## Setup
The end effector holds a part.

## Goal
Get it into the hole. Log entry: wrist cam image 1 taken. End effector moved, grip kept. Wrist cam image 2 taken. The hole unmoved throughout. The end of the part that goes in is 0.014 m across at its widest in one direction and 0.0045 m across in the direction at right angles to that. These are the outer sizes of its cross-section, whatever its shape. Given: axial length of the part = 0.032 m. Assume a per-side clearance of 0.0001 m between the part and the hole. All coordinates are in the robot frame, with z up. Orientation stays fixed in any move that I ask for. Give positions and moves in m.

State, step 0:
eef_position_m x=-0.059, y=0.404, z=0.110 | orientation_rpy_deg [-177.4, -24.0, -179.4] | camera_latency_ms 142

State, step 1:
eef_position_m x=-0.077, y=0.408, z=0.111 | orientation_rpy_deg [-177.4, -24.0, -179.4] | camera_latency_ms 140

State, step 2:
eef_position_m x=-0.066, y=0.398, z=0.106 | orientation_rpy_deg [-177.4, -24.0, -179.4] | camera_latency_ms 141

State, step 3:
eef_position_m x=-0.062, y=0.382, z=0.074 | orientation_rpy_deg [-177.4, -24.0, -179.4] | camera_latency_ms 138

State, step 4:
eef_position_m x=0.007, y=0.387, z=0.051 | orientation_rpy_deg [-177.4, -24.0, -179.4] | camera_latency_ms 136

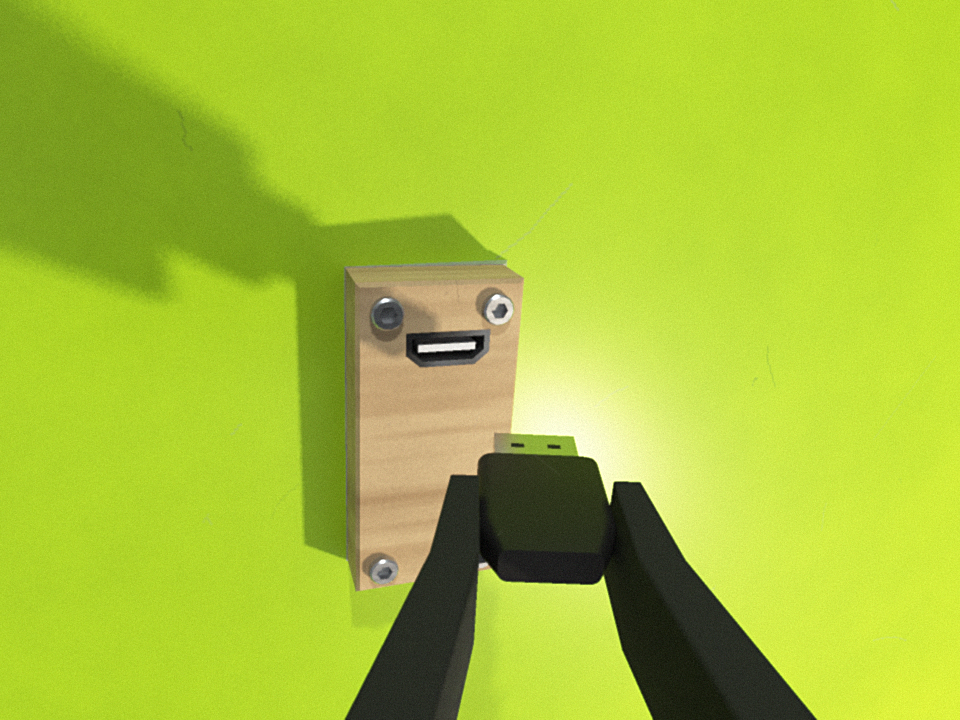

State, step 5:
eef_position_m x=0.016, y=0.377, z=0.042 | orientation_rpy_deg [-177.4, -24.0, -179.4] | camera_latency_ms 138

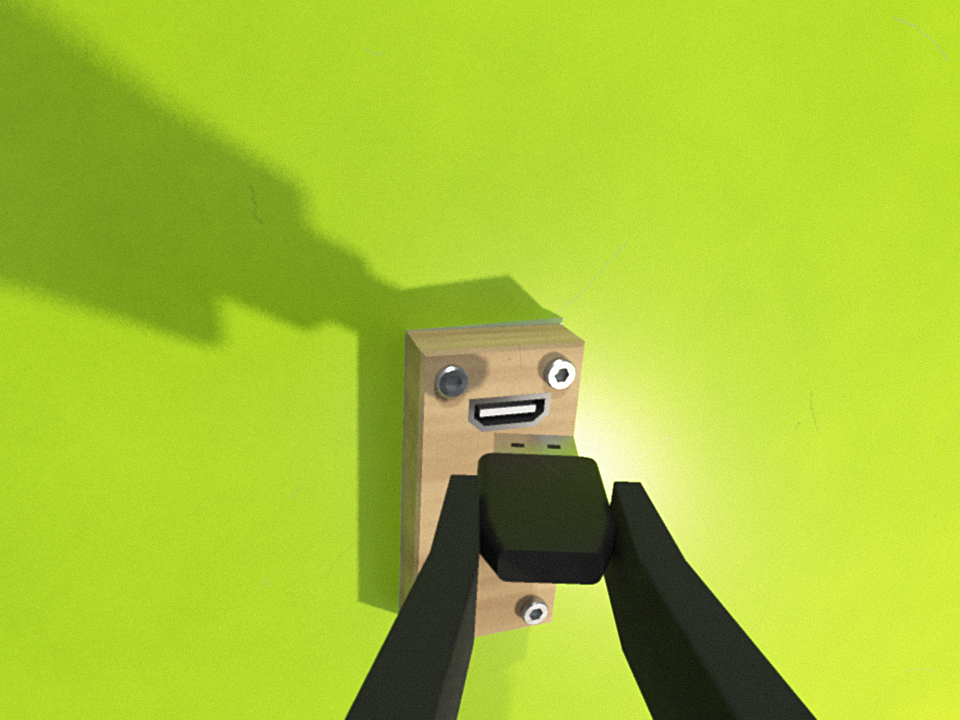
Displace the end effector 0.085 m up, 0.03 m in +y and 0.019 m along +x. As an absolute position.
x=0.035, y=0.407, z=0.127
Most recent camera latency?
138 ms
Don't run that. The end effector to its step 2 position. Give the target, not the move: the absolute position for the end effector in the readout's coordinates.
x=-0.066, y=0.398, z=0.106
